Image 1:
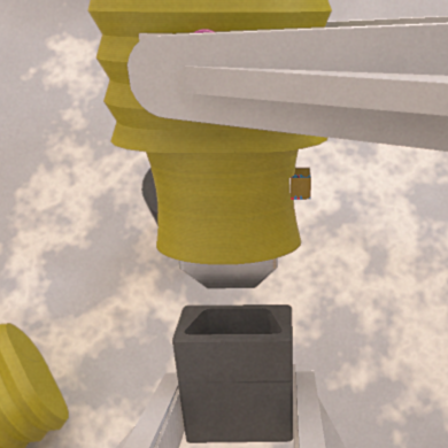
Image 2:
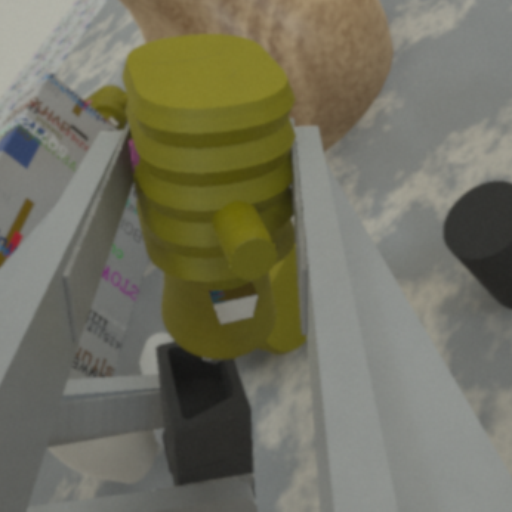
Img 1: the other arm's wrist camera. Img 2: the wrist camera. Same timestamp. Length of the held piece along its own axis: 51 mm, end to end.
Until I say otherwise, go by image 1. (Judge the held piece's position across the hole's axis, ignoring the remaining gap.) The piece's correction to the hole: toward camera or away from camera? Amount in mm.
Toward camera, 3.9 mm.
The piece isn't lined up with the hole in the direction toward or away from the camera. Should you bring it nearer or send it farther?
Nearer
